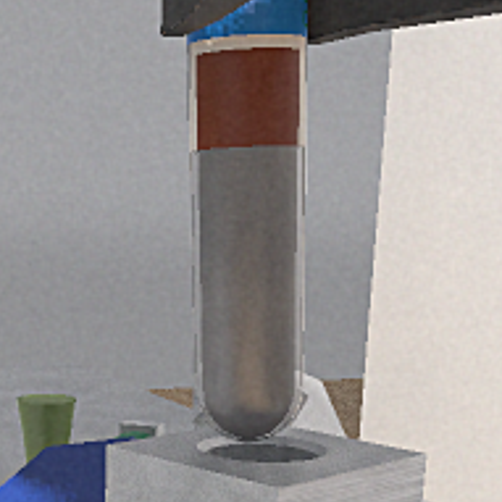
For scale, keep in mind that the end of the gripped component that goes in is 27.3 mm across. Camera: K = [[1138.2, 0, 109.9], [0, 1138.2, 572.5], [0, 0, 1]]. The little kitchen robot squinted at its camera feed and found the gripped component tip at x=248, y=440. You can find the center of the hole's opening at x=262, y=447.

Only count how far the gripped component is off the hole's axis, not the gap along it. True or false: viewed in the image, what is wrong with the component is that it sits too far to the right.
False
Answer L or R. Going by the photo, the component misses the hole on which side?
L
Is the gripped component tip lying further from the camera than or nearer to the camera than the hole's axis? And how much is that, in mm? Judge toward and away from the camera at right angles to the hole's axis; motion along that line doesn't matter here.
Unclear from this view: somewhere between 13.0 mm nearer and 1.0 mm further. I'd look again from closer, or from another side.
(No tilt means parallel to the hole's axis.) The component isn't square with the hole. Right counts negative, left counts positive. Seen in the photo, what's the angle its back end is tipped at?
3°
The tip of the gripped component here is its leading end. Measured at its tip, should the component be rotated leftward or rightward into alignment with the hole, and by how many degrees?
Leftward, 3°
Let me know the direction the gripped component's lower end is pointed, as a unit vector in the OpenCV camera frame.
[0.04, 0.95, 0.30]
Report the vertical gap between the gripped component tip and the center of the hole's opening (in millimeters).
2.4 mm
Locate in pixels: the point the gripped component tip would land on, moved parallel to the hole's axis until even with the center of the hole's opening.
x=248, y=449
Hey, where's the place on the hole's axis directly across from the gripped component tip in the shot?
x=262, y=438
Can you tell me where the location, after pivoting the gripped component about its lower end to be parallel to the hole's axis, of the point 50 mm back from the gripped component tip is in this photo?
x=259, y=235
